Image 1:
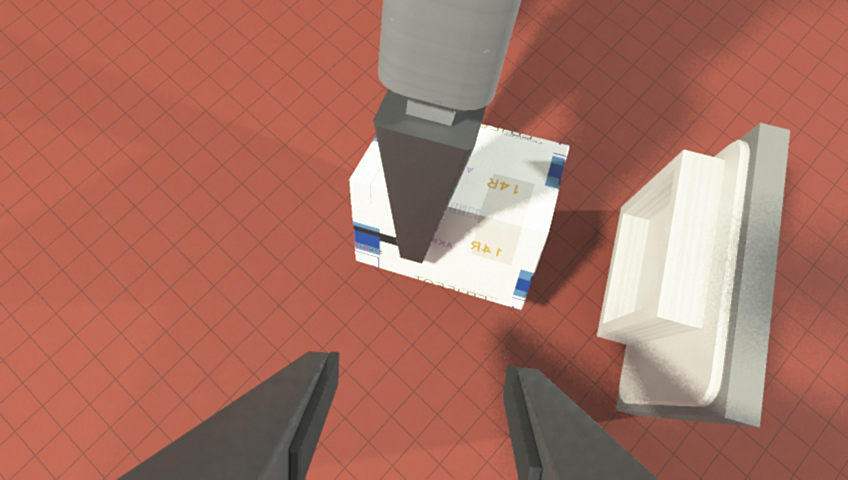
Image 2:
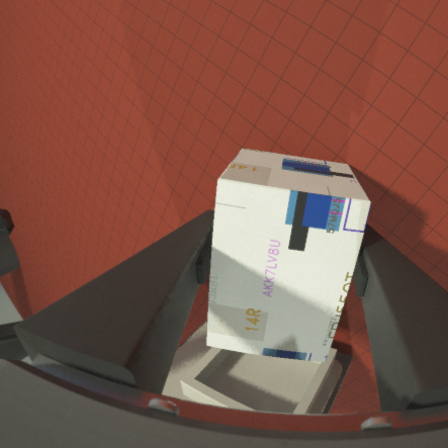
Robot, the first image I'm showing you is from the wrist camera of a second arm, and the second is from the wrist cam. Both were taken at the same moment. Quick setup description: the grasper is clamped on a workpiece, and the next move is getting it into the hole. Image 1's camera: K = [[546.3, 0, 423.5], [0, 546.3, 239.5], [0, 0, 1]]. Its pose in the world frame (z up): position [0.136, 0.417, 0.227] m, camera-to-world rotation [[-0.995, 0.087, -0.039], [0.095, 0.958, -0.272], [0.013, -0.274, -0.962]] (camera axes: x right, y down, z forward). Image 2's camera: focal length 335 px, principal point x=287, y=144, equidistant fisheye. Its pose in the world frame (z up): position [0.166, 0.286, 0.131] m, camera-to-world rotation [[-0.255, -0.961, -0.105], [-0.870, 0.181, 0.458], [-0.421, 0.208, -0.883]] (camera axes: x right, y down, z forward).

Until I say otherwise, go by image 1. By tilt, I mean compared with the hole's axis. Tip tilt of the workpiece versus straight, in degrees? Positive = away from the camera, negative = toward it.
-6.1°

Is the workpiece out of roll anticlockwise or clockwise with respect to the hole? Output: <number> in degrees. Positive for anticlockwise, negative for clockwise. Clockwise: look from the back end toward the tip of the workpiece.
23.0

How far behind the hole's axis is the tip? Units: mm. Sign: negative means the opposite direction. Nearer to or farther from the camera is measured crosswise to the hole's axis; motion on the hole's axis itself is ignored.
3
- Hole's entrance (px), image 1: x=636, y=252
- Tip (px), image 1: x=545, y=229
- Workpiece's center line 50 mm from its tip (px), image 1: x=415, y=193
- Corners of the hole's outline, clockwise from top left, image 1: x=623, y=213, x=675, y=168, x=653, y=304, x=602, y=323
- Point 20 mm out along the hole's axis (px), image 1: x=580, y=237
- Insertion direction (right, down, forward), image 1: [0.96, 0.26, -0.06]
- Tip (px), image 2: x=269, y=319
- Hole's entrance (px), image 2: x=262, y=368
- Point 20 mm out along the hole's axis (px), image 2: x=264, y=342
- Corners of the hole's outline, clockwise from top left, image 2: x=245, y=322, x=325, y=353, x=286, y=423, x=193, y=378
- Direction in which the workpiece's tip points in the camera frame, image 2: [-0.15, 0.97, 0.19]
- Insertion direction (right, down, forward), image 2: [-0.07, 0.96, 0.26]
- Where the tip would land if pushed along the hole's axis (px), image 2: x=267, y=364
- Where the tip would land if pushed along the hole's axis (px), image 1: x=633, y=252

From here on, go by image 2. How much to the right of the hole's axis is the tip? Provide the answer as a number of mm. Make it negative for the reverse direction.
2

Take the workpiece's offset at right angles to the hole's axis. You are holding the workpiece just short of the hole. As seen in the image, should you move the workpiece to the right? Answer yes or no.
No

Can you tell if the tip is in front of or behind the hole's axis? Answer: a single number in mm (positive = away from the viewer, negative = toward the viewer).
2
